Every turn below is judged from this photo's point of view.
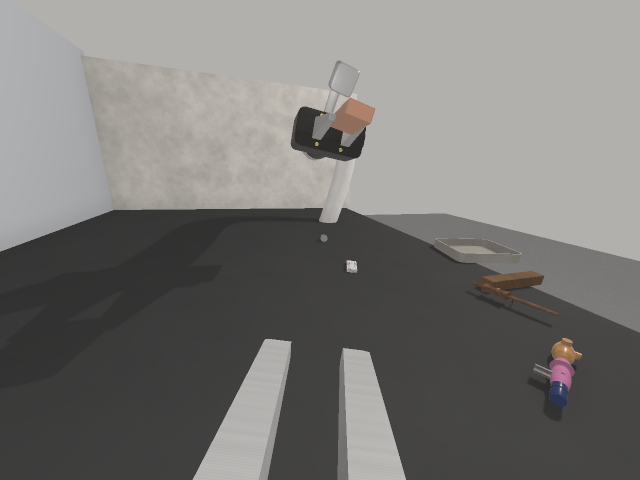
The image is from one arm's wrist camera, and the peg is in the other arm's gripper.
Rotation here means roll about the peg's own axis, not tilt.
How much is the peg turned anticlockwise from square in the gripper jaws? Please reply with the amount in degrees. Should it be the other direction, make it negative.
-6

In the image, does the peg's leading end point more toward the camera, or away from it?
toward
